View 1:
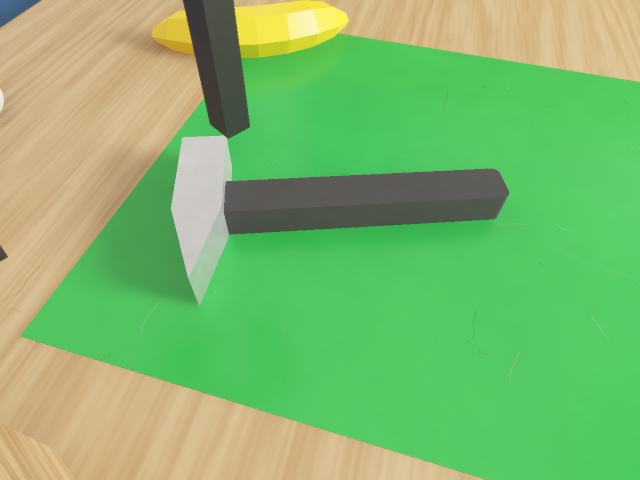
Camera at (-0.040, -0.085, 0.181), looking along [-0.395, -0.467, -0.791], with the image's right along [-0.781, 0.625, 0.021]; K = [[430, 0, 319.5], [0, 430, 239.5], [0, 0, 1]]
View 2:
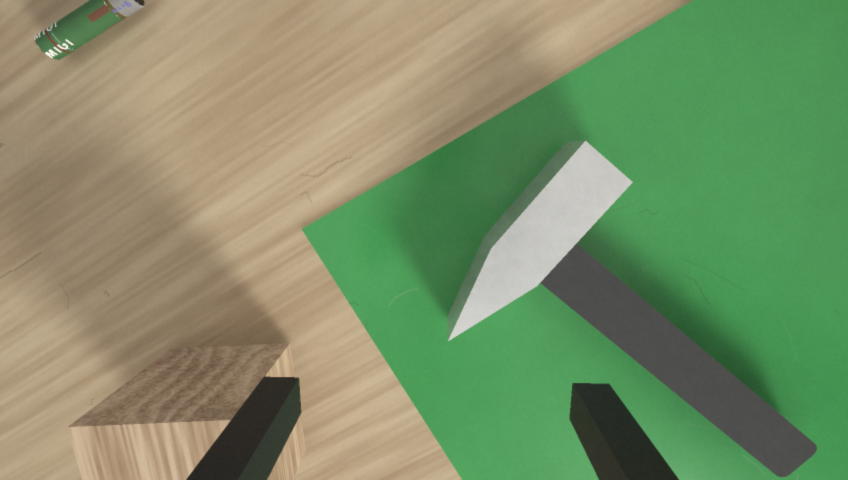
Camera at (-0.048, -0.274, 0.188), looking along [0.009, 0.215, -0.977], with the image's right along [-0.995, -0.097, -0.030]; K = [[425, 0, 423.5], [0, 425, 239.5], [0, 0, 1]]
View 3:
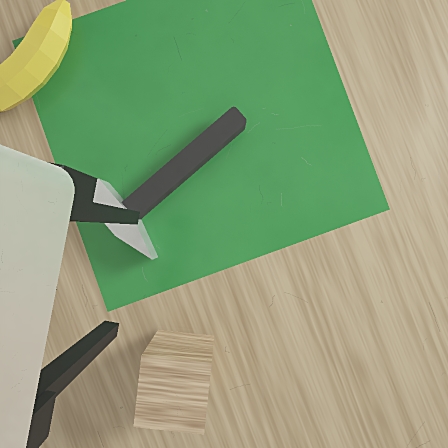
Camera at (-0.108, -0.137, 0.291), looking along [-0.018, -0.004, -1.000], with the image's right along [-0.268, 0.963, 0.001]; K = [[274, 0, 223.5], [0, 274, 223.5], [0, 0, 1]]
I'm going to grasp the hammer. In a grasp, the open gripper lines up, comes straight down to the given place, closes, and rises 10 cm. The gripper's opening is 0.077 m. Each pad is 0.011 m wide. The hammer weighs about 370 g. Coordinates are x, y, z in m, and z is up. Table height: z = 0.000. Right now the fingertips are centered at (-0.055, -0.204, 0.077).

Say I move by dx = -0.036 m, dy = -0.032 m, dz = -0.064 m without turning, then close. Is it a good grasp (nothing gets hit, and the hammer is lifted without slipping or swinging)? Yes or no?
Yes

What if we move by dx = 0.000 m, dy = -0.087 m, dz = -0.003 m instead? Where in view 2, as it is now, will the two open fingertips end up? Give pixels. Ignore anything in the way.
(318, 80) and (624, 80)

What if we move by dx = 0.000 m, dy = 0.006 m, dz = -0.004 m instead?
(304, 402) and (561, 408)
